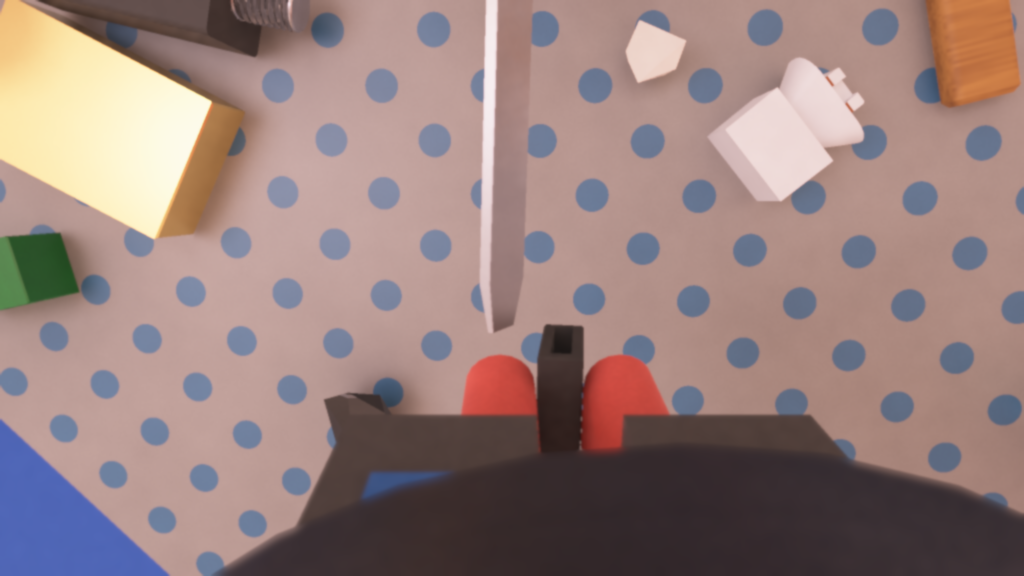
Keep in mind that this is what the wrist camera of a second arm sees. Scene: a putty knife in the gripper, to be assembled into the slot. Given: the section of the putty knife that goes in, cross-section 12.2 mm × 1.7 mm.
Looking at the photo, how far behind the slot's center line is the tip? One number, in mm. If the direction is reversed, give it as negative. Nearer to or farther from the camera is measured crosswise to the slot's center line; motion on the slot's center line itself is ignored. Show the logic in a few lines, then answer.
Tip at (501, 328), slot at (562, 339)
Gap along the axis ≈ 2.6 mm
Pushed straight in, it lands at (501, 343)
Its miss has a component of 5.4 px toward the viewer
Scale that way ≈ 1.95 px/mm
Offset = 5.4 / 1.95 = 2.8 mm
Answer: -2.8
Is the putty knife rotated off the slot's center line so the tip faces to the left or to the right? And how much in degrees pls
1 degree left
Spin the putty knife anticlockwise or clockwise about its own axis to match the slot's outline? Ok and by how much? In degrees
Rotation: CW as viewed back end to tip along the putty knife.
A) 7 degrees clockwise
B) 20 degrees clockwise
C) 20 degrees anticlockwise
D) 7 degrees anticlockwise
C
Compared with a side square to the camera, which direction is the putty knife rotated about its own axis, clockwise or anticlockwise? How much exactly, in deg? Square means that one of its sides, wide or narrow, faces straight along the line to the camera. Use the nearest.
27 degrees clockwise
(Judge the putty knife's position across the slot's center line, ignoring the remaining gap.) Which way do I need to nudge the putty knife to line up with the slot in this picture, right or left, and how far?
Right, 10.2 mm
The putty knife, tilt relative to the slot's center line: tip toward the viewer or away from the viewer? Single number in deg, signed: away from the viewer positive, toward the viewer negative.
-6
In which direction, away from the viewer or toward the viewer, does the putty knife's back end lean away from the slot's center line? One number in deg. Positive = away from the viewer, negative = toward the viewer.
+6
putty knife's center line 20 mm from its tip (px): (504, 205)
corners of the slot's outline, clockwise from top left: (554, 326), (573, 327), (571, 354), (550, 353)
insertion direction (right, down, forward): [-0.01, 0.97, 0.24]
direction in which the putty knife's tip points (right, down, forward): [-0.03, 0.99, 0.15]
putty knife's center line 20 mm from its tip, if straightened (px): (502, 206)
